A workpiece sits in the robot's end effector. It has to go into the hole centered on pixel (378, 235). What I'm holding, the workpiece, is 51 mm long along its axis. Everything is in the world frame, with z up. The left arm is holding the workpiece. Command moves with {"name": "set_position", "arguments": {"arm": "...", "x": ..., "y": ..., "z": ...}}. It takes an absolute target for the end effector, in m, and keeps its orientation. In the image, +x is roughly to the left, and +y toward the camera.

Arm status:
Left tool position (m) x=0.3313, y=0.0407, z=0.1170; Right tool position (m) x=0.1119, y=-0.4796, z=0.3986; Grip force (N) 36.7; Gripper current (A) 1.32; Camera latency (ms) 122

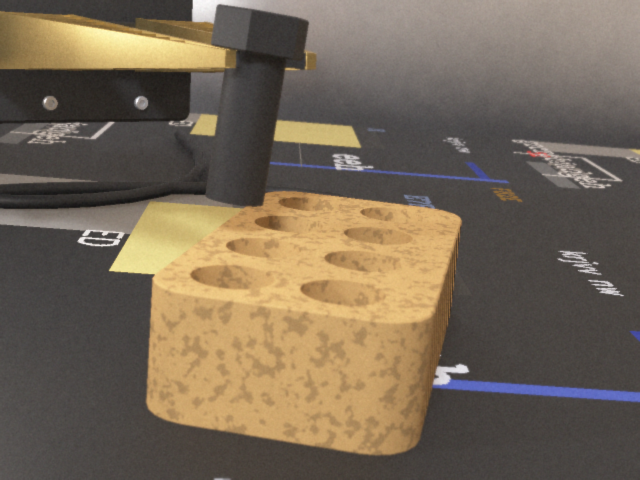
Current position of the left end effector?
x=0.3313, y=0.0407, z=0.1170
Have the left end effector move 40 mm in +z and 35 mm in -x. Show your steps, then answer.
Now at x=0.3313, y=0.0407, z=0.1170
Move by x=-0.0350, y=0.0000, z=0.0400
x: 0.3313 - 0.0350 = 0.2963
y: 0.0407 + 0.0000 = 0.0407
z: 0.1170 + 0.0400 = 0.1570
Final answer: {"name": "set_position", "arguments": {"arm": "left", "x": 0.2963, "y": 0.0407, "z": 0.1570}}
